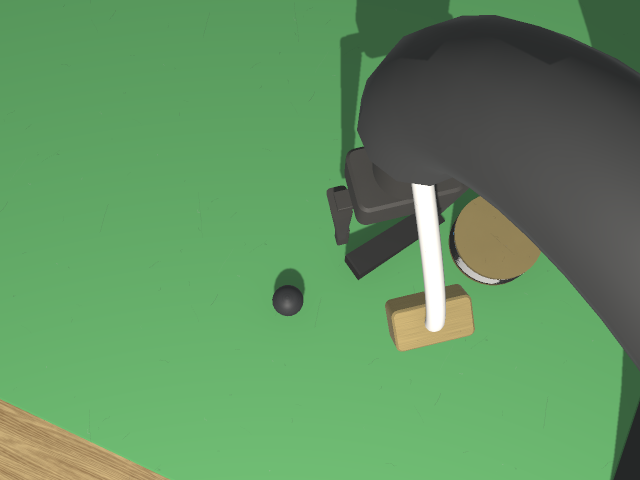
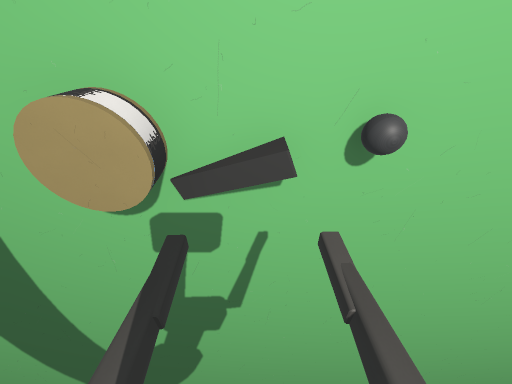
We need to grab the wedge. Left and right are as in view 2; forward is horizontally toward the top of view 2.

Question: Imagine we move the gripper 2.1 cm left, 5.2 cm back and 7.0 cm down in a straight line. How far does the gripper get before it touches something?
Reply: All the way
